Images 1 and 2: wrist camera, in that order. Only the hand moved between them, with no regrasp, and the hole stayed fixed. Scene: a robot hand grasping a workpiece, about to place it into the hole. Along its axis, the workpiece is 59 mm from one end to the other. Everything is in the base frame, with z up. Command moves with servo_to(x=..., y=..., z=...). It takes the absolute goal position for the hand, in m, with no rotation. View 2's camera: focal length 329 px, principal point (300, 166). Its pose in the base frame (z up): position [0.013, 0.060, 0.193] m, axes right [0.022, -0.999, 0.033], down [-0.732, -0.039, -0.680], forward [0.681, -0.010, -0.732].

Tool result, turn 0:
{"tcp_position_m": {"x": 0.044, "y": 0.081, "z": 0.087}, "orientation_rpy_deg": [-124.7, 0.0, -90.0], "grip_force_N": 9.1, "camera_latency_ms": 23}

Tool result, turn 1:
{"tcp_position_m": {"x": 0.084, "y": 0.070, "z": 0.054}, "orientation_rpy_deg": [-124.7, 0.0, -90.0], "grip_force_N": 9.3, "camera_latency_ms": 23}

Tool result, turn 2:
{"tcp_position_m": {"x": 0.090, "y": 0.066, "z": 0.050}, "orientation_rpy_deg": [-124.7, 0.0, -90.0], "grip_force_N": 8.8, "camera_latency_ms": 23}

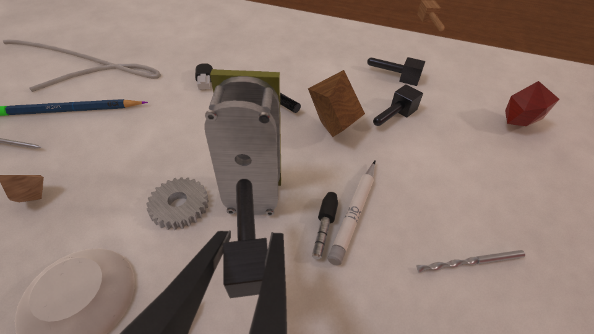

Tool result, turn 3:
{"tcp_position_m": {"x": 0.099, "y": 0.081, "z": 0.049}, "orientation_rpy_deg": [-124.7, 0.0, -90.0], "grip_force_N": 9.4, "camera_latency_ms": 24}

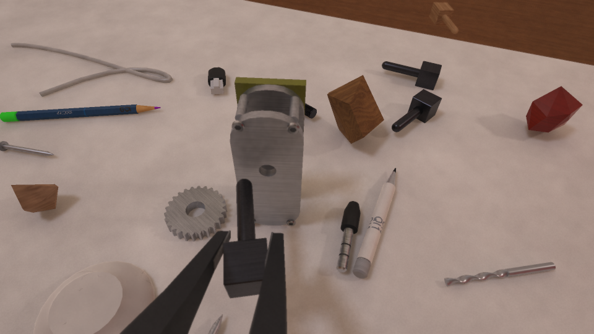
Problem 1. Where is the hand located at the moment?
{"x": 0.099, "y": 0.081, "z": 0.049}
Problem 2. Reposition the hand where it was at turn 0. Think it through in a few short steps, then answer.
Now at {"x": 0.099, "y": 0.081, "z": 0.049}
Move by {"x": -0.055, "y": 0.000, "z": 0.038}
x: 0.099 - 0.055 = 0.044
y: 0.081 + 0.000 = 0.081
z: 0.049 + 0.038 = 0.087
=> servo_to(x=0.044, y=0.081, z=0.087)
